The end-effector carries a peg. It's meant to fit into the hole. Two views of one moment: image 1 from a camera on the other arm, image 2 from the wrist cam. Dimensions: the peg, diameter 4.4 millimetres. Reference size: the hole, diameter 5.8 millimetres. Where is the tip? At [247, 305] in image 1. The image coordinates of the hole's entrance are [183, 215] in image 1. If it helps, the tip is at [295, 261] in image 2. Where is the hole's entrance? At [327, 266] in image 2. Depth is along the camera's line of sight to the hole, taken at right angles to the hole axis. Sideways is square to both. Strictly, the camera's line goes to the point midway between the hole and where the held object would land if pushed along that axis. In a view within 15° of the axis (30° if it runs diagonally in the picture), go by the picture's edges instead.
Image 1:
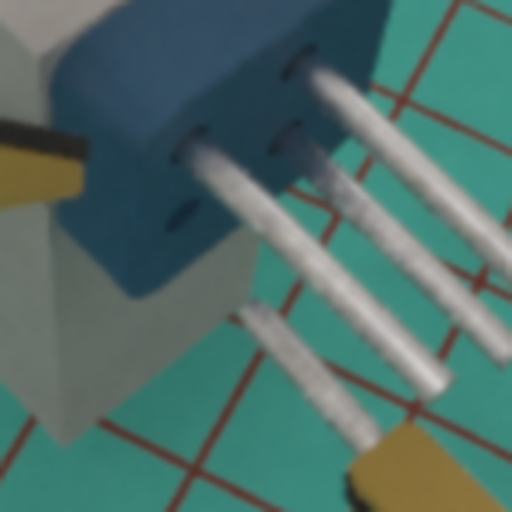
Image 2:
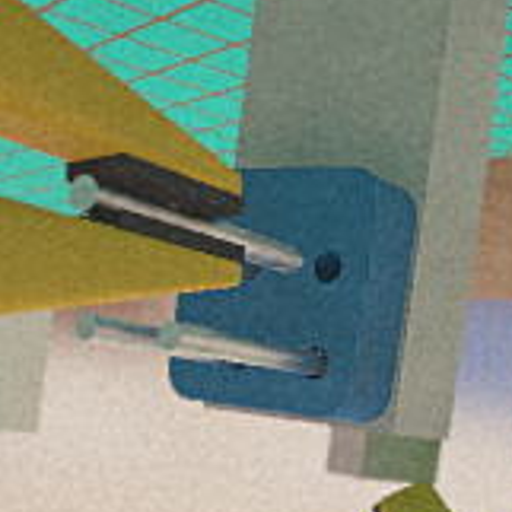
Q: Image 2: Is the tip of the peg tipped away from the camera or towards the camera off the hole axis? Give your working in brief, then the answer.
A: Tip at [295, 261]
50 mm back along its center line: [96, 197]
If it were straight, that would be at [80, 189]
The difference has a component of 17.8 px towards the camera
At about 5.63 px/mm, that's 17.8 / 5.63 = 3.2 mm
Its tail end leans asin(3.2 / 50) = 4° that way, so its tip points away from the camera
So: Away
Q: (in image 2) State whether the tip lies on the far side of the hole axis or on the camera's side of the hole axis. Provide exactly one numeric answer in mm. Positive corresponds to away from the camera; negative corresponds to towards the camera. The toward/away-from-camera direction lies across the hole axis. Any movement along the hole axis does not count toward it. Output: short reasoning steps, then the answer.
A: Image 2: tip at [295, 261], hole at [327, 266]
Image 1: tip at [247, 305], hole at [183, 215]
Let g be the gap along the axis, d the offset away from image 2's camera, and s the offset downward in image 2
s ≈ 0.9 mm
In image 2 it looks 5.3 mm out along the axis: 0.55 g + 0.83 d = 5.3
In image 1 it looks 13.0 mm out along the axis: 0.95 g + 0.18 d - 0.27 s = 13.0
Solving: g = 14.6 mm, d = -3.3 mm
So: -3.3
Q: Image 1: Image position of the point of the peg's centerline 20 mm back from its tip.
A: [357, 429]
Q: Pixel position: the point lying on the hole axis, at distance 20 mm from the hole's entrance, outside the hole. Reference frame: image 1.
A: [295, 327]
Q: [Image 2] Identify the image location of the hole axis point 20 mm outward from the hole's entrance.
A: [263, 244]
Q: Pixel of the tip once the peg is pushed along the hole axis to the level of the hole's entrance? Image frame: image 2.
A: [341, 276]
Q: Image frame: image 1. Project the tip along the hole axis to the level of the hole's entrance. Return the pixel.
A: [164, 223]
